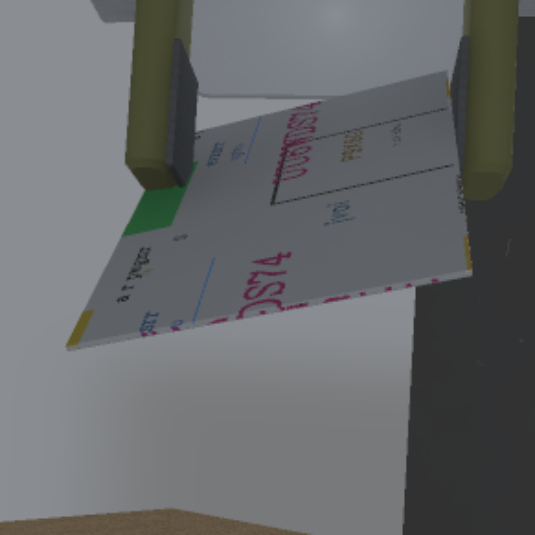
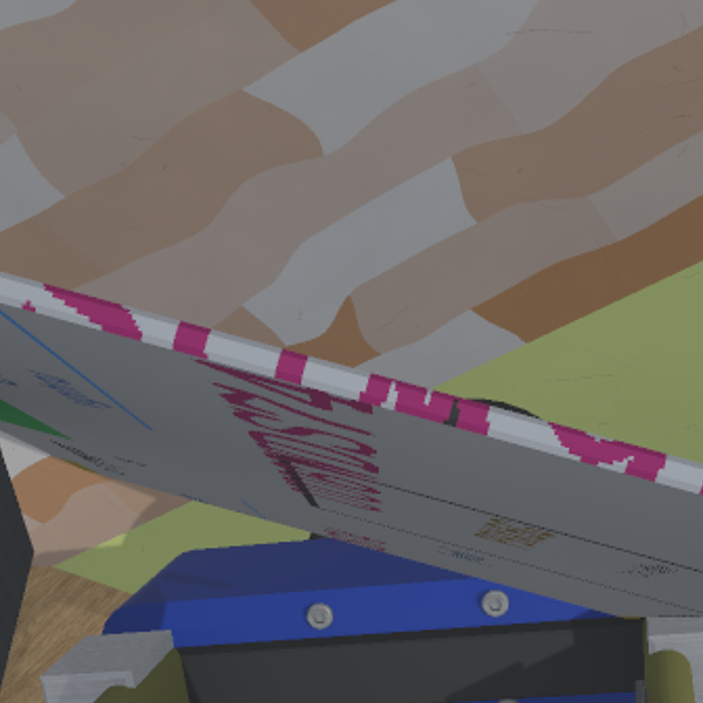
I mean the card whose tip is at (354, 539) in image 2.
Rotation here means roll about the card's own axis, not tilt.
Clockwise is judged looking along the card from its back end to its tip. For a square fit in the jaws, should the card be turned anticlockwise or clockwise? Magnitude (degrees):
14 degrees anticlockwise
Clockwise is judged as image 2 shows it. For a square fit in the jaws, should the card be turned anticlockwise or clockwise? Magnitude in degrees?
14 degrees anticlockwise
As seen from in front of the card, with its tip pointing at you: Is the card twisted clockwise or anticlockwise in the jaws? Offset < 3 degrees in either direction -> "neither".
Anticlockwise
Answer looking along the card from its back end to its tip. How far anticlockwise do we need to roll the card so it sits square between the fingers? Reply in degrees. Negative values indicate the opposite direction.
+14
